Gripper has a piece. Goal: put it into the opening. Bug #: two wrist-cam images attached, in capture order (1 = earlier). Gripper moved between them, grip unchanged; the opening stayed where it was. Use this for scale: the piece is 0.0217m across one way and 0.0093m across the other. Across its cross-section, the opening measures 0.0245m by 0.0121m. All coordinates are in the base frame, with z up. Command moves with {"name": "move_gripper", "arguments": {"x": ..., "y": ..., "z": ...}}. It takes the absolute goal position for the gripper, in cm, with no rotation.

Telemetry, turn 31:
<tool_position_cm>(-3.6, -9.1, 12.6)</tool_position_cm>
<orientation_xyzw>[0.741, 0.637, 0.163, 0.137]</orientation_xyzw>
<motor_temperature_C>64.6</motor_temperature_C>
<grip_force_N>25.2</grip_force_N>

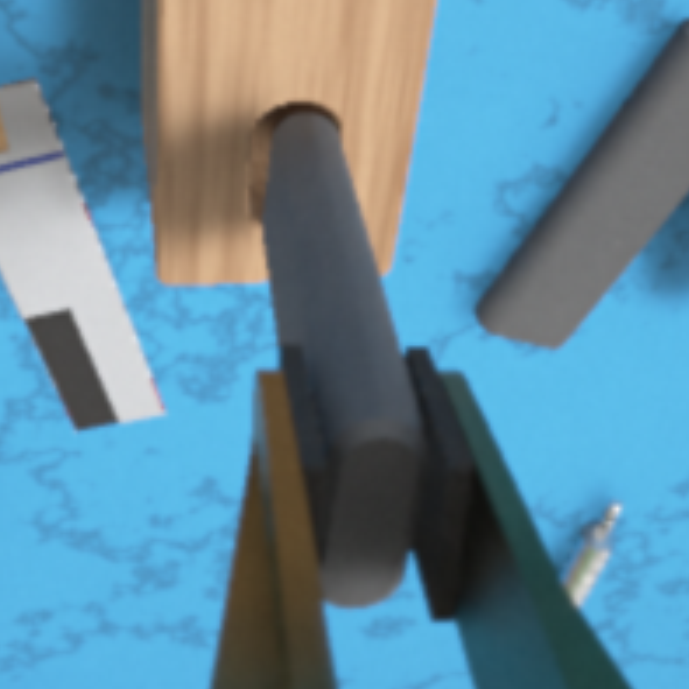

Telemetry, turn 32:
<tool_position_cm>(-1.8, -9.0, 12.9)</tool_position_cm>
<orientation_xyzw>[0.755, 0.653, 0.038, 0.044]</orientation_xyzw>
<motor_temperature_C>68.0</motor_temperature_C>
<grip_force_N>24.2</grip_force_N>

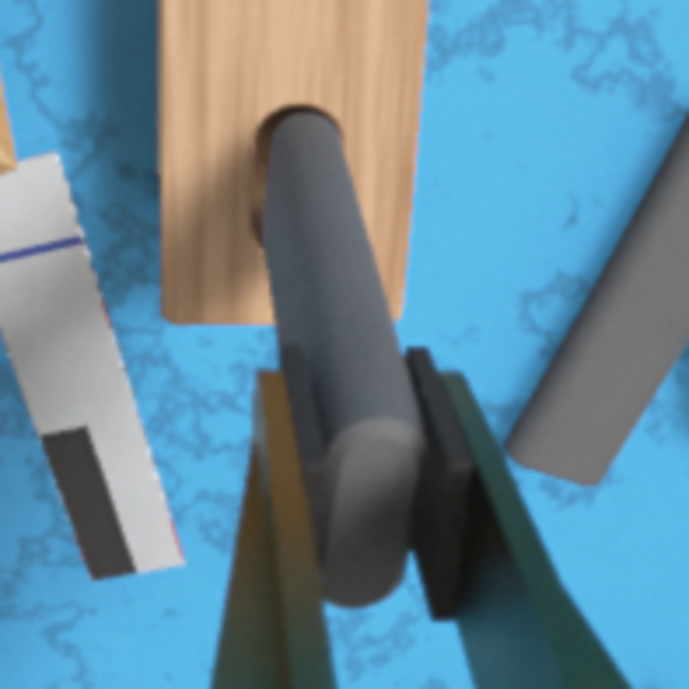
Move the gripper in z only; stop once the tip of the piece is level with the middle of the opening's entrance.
{"name": "move_gripper", "arguments": {"x": -1.8, "y": -9.0, "z": 12.3}}

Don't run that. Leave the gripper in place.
{"name": "move_gripper", "arguments": {"x": -1.8, "y": -9.0, "z": 12.9}}

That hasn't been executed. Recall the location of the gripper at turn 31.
(-3.6, -9.1, 12.6)
